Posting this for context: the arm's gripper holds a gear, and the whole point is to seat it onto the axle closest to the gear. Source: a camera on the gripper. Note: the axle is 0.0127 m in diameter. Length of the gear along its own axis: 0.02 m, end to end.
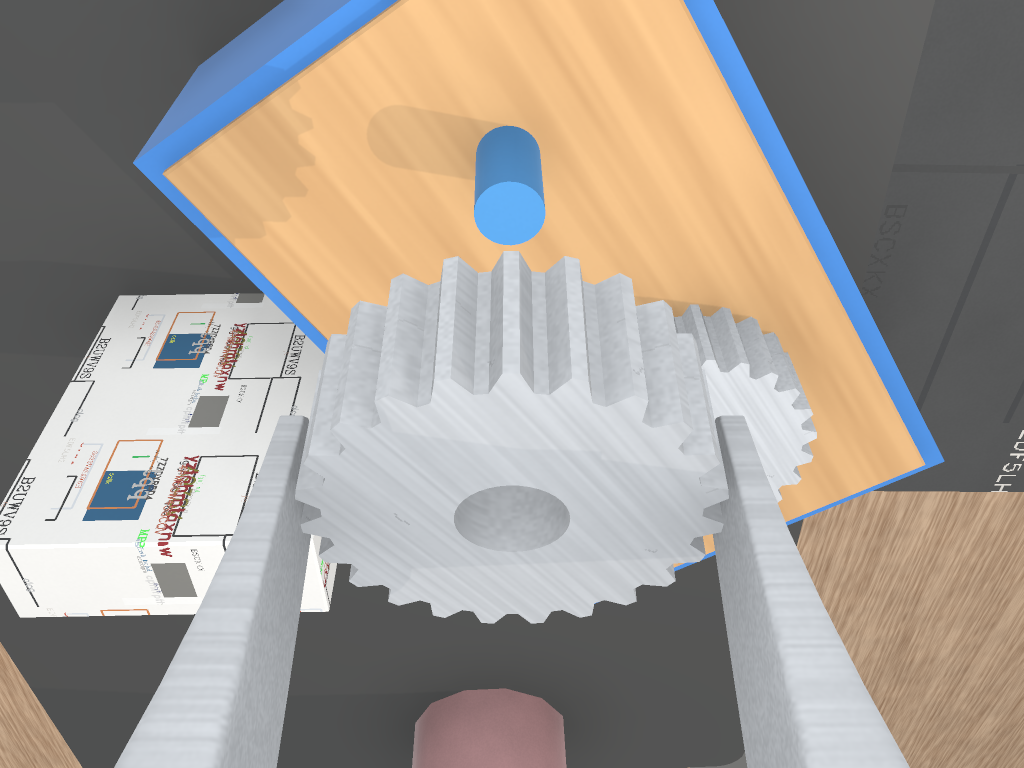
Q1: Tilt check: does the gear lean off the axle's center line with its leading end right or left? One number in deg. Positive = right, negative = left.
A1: 1
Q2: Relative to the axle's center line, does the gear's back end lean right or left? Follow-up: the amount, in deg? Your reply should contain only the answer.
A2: 1° left
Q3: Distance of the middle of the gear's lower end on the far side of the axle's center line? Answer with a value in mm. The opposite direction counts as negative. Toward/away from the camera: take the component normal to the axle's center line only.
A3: 3.9
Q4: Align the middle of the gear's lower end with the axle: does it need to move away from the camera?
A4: No
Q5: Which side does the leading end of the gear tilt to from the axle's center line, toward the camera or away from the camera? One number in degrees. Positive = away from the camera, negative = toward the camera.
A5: -8
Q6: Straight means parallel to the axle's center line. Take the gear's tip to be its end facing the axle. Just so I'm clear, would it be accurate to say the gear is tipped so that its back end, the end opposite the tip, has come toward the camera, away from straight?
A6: No
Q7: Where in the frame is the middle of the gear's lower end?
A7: (511, 401)
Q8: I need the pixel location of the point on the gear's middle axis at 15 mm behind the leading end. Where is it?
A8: (511, 487)
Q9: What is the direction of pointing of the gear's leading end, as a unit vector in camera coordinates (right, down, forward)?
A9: [0.00, -0.73, 0.68]
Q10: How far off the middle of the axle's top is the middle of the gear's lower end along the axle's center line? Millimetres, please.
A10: 46.6 mm
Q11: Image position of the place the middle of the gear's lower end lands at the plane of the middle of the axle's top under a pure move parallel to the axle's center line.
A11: (508, 233)
